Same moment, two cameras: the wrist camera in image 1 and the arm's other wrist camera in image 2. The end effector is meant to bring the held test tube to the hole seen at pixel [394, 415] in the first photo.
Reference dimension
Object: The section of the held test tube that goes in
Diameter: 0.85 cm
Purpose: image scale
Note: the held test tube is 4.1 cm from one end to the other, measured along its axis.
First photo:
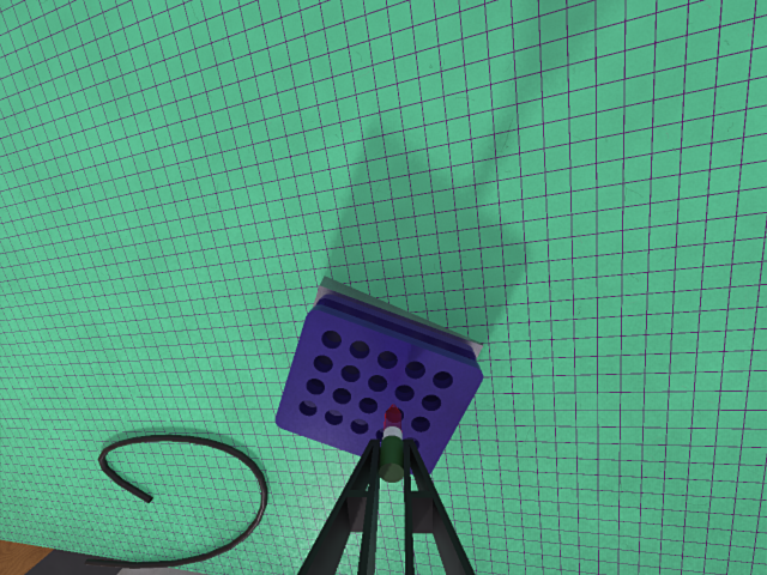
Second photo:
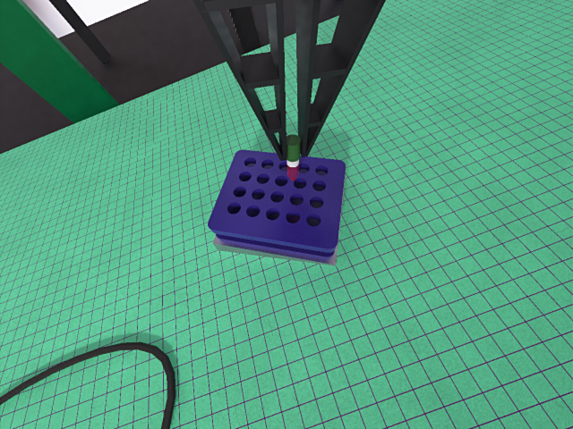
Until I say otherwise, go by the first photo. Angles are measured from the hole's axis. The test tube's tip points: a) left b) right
a
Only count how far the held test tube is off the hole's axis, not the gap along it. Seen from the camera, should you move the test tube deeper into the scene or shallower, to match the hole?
Deeper
